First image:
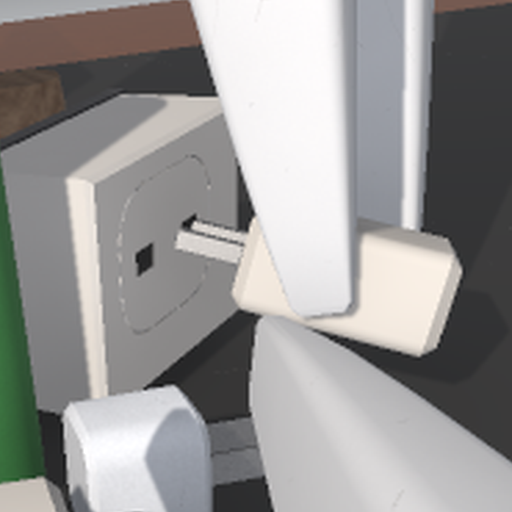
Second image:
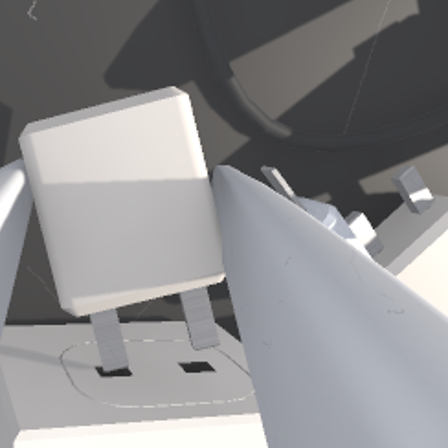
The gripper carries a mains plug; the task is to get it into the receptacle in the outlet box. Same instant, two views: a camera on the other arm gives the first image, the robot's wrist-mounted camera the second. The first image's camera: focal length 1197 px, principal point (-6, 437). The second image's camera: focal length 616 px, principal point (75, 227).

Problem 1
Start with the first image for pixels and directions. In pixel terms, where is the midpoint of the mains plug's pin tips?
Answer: (184, 232)
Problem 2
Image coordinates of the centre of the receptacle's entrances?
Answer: (167, 244)
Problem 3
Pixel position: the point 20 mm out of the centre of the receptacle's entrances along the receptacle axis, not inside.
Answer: (244, 253)
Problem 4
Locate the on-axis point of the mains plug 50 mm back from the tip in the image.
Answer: (397, 285)
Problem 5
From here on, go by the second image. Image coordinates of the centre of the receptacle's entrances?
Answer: (155, 369)
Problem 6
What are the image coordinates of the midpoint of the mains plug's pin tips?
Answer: (161, 357)
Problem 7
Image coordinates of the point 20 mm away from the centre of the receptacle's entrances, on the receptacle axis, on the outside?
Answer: (163, 291)
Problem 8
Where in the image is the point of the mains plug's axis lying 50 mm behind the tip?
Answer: (111, 155)
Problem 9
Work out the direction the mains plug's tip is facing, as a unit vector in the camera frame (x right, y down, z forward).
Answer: [0.24, 0.97, 0.03]
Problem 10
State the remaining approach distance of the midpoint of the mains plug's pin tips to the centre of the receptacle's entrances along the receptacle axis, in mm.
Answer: 4.6 mm
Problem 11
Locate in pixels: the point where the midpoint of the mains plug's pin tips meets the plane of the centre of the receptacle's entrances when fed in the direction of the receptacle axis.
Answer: (159, 375)
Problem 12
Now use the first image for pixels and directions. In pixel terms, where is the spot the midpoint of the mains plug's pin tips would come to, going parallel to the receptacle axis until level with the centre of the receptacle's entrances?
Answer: (167, 230)
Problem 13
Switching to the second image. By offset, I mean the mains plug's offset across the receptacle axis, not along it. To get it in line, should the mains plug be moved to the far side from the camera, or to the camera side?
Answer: To the far side from the camera, 3.2 mm.
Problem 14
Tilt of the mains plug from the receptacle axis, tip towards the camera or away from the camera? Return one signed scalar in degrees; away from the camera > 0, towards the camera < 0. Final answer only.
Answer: -7
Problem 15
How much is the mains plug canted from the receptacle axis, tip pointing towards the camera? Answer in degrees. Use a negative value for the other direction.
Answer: +7
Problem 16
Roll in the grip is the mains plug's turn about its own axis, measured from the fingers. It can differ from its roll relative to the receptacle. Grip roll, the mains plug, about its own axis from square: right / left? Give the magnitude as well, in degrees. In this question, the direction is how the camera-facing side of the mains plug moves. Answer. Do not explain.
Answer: 0°
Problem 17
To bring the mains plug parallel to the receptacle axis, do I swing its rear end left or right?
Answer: right
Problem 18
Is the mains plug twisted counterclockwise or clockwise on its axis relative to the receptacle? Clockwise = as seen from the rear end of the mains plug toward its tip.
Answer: clockwise
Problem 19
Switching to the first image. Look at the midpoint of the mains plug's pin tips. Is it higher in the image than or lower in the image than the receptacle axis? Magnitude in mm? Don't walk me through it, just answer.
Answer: higher, 3.3 mm
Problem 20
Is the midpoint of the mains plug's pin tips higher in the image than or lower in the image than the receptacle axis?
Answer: higher
